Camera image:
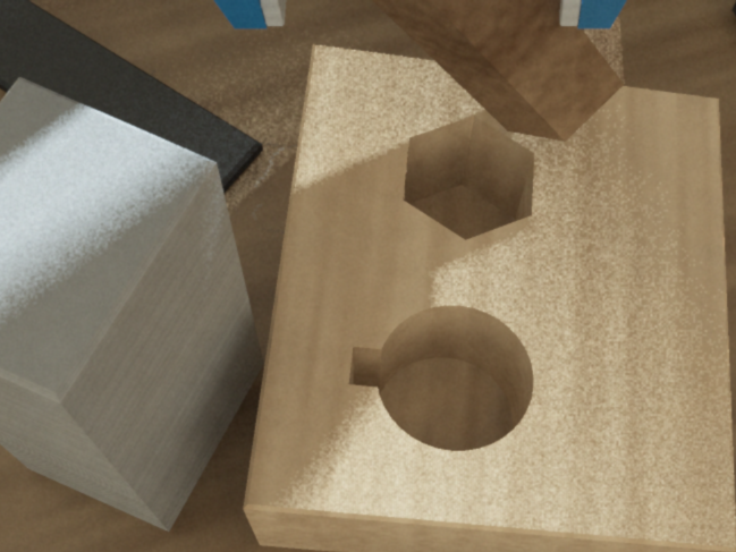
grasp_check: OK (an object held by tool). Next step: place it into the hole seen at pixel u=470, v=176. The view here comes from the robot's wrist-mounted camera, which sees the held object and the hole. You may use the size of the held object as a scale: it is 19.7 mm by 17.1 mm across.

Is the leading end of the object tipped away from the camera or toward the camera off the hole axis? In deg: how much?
14.4° away
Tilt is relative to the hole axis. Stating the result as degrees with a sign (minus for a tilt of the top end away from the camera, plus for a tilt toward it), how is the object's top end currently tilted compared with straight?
+14.4°
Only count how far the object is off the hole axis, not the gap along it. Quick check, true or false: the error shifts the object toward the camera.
False
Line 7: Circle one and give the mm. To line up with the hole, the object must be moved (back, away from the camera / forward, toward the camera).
Forward, toward the camera, 11.8 mm
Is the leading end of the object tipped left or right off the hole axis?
Right
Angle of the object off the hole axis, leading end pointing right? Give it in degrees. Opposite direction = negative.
38.2
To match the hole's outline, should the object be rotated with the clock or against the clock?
with
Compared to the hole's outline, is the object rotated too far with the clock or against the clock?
against
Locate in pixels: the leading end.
(562, 76)
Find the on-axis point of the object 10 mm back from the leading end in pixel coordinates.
(524, 32)
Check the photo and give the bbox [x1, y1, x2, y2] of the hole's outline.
[403, 118, 534, 236]
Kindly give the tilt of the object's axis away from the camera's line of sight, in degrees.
44.7
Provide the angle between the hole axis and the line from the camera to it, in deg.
36.1
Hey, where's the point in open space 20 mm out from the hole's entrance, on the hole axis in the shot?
(490, 72)
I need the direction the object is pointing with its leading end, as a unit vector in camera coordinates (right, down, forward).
[0.55, 0.22, 0.80]
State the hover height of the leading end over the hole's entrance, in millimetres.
9.7
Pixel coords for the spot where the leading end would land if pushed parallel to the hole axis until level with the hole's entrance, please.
(547, 124)
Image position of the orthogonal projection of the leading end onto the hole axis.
(479, 130)
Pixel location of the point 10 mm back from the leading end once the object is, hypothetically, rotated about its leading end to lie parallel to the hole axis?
(579, 18)
